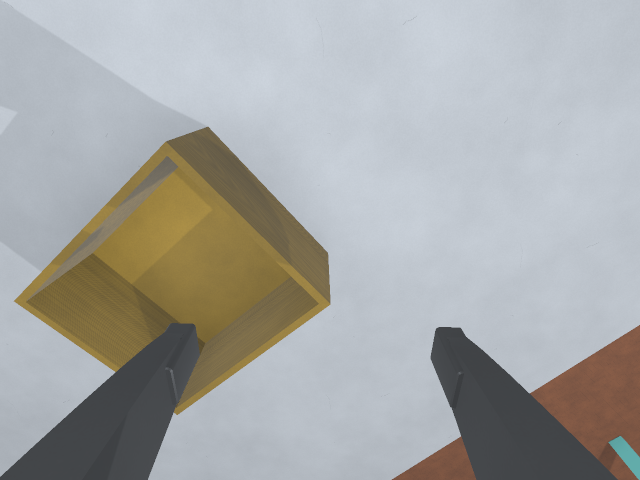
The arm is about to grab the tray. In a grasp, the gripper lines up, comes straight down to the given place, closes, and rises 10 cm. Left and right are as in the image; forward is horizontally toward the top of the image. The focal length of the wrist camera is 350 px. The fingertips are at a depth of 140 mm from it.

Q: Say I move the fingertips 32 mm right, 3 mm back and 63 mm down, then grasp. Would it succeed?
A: Yes.

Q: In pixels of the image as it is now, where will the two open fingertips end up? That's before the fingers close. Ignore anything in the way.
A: (291, 270) and (456, 273)

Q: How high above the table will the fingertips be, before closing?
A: 27 mm

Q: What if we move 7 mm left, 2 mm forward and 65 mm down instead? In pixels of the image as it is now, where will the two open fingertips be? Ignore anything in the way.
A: (221, 261) and (386, 264)

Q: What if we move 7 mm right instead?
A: (215, 340) and (449, 343)

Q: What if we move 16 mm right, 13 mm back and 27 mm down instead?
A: (253, 324) and (445, 327)

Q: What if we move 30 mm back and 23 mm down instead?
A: (221, 356) and (411, 359)

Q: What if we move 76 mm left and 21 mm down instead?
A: (45, 310) and (253, 313)

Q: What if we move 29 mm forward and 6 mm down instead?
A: (193, 269) and (437, 273)

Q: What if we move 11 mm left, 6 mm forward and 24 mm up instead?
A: (139, 373) and (422, 377)
